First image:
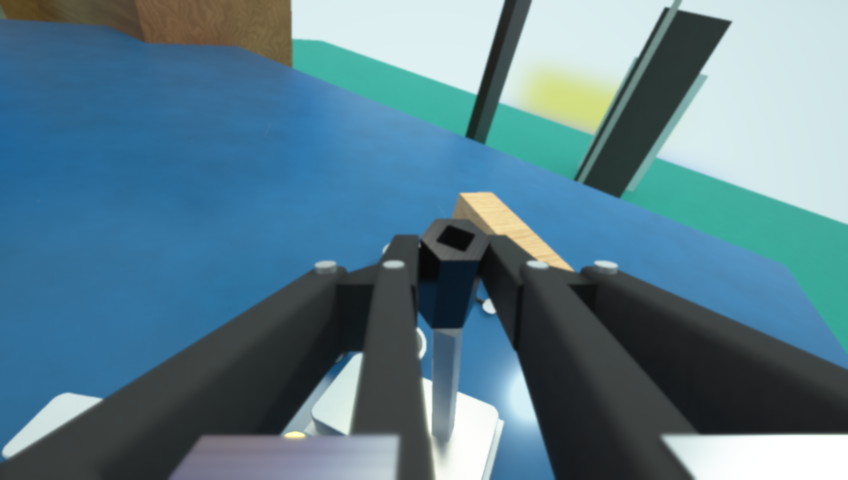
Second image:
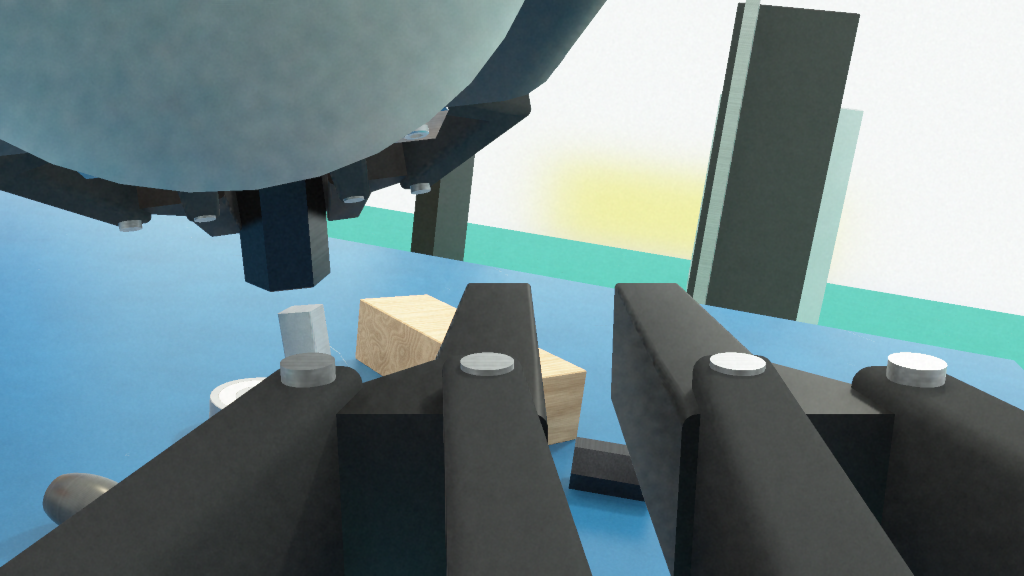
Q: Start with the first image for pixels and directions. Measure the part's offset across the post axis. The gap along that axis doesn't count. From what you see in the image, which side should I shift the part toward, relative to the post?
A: The right

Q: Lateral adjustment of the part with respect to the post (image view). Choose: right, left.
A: Right

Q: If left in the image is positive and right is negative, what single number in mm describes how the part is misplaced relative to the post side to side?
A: +1.9 mm

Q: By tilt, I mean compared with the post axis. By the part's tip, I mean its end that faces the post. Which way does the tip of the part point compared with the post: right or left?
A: Left

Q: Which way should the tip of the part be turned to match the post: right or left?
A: Right

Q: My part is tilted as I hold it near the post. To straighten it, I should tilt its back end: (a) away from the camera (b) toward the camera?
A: a

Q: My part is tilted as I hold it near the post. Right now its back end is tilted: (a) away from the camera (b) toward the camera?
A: b
